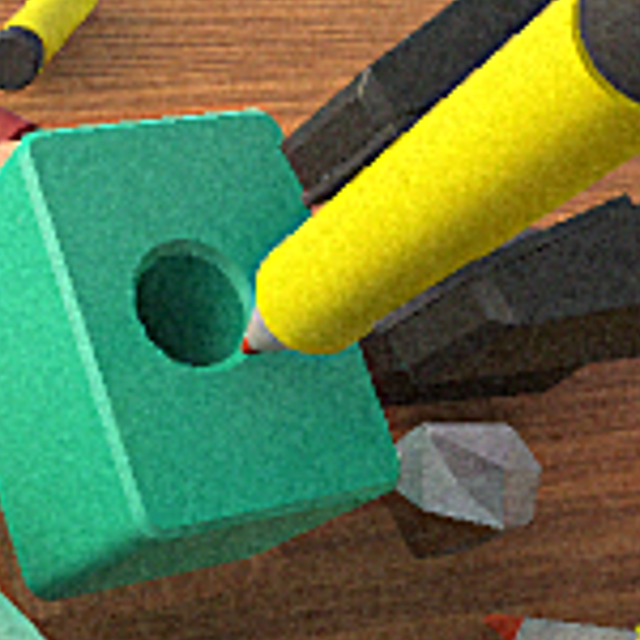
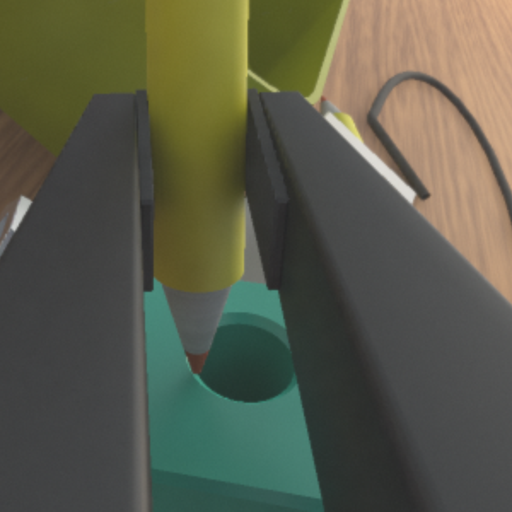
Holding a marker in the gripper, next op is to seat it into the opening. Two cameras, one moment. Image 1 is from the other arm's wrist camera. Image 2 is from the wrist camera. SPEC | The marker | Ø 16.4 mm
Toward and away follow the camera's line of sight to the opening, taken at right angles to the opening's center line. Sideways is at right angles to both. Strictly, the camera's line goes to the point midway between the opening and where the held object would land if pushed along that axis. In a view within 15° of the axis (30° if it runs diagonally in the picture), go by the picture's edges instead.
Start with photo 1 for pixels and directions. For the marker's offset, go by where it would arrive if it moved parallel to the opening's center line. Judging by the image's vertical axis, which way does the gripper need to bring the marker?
Up
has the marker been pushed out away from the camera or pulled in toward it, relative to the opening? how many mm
pushed out away from the camera, 2.0 mm
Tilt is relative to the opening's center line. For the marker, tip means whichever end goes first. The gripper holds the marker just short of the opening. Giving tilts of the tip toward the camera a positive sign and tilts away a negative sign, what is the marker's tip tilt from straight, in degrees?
-9.7°
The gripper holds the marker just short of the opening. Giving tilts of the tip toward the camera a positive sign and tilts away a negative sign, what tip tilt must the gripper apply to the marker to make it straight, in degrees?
+9.7°
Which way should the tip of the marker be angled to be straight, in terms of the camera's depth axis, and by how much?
Toward the camera, 9.7°
